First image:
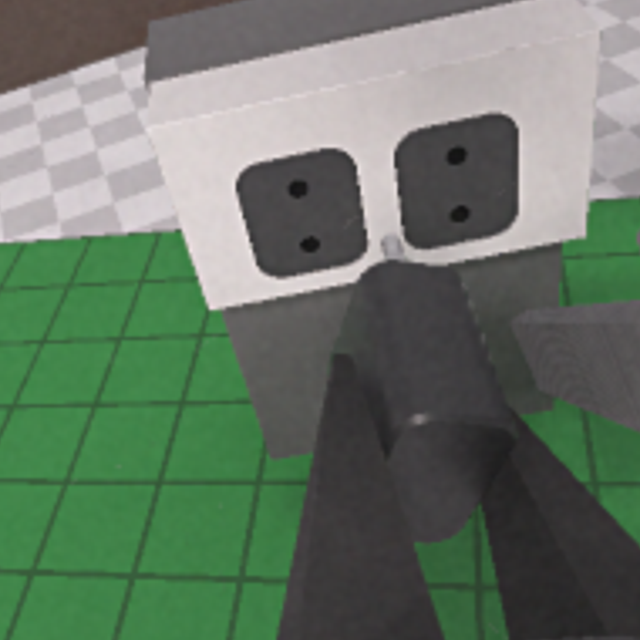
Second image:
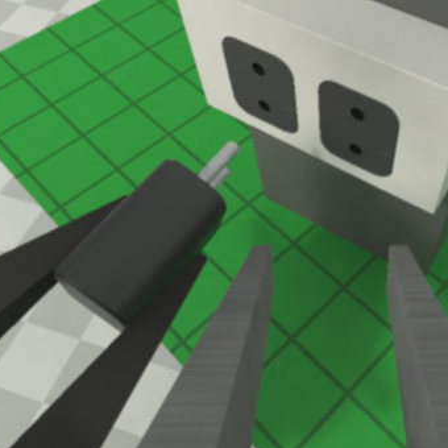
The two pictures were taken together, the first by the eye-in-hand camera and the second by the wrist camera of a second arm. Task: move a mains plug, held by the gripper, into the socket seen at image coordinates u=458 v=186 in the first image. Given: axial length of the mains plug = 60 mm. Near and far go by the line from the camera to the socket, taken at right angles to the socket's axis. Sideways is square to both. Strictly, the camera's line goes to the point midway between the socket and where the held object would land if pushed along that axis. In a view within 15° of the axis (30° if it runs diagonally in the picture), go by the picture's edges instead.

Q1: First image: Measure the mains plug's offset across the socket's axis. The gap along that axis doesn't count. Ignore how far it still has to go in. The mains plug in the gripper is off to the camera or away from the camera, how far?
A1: To the camera, 11.9 mm.
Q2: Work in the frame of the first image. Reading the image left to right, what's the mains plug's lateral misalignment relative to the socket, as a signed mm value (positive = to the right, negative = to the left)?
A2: -25.0 mm
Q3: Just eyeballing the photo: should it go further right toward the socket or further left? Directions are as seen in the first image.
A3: It should go further right.
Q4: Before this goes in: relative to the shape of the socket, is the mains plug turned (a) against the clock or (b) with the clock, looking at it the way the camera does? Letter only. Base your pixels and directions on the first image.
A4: b
